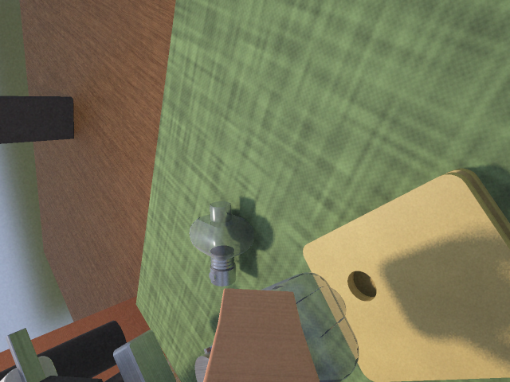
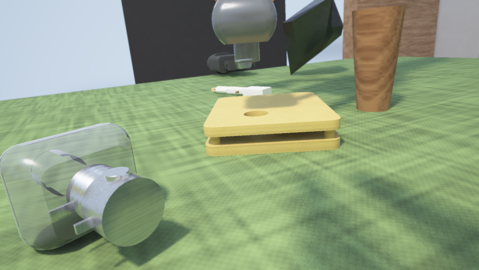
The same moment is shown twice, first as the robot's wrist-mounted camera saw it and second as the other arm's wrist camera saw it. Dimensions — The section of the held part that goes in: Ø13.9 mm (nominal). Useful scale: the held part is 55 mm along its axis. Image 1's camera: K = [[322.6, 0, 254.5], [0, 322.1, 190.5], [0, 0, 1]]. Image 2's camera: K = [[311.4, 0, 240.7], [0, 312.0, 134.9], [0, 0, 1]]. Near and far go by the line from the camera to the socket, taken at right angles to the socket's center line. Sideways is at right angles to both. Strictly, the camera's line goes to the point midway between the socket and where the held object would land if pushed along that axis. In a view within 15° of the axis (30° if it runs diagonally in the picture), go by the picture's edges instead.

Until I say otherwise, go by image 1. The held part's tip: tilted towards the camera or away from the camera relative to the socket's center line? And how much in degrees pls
0 deg

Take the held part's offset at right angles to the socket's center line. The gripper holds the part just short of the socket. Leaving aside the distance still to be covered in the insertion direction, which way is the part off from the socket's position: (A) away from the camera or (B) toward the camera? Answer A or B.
B

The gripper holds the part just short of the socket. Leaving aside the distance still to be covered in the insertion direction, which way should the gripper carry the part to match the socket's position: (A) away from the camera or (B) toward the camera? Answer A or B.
A
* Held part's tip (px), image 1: [330, 303]
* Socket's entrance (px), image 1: [361, 286]
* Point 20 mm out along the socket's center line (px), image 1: [336, 304]
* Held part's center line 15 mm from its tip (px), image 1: [306, 321]
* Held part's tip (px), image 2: [247, 61]
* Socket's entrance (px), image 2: [255, 113]
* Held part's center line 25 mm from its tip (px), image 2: [244, 13]
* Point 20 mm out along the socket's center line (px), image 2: [253, 77]
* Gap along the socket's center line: 28.5 mm
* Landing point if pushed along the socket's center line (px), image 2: [250, 111]
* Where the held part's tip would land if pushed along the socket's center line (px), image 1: [367, 276]

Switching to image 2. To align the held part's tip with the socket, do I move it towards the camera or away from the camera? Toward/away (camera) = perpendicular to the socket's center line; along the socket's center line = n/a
Towards

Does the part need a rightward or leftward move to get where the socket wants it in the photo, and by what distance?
Rightward, 3.0 mm
